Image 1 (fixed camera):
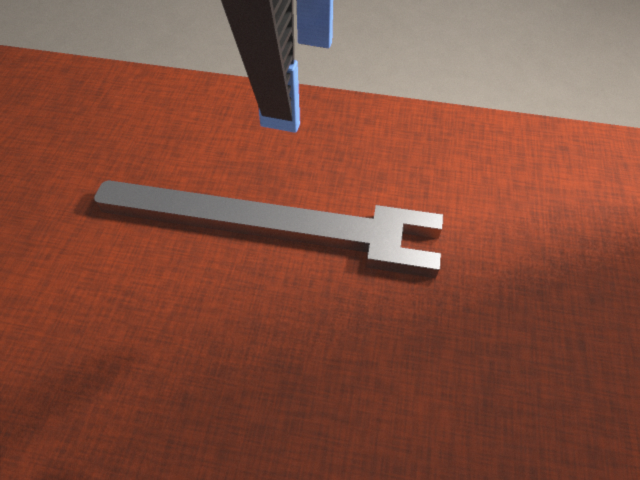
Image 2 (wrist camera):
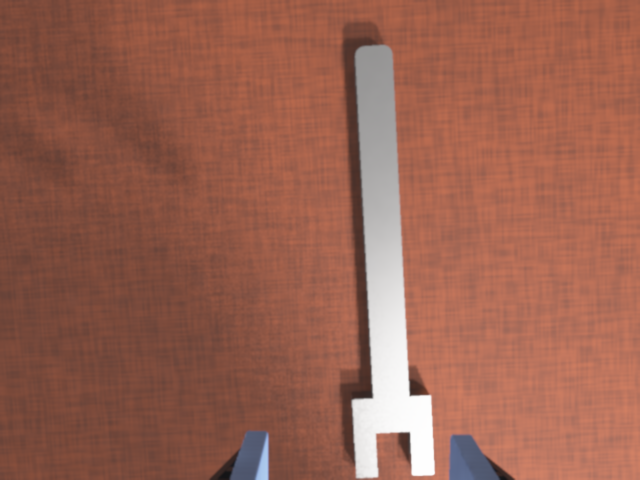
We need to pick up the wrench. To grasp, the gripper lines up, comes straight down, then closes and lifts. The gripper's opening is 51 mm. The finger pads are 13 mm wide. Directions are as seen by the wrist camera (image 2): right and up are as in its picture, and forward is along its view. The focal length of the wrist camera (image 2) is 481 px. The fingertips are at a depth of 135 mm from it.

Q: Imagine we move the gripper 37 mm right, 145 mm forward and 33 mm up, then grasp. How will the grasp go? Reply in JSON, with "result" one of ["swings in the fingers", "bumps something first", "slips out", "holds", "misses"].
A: {"result": "holds"}

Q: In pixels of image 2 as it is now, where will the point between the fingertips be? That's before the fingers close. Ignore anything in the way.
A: (402, 289)

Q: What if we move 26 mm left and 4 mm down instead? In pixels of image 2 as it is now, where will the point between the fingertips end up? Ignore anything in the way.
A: (265, 474)

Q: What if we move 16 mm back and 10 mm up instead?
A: (364, 448)
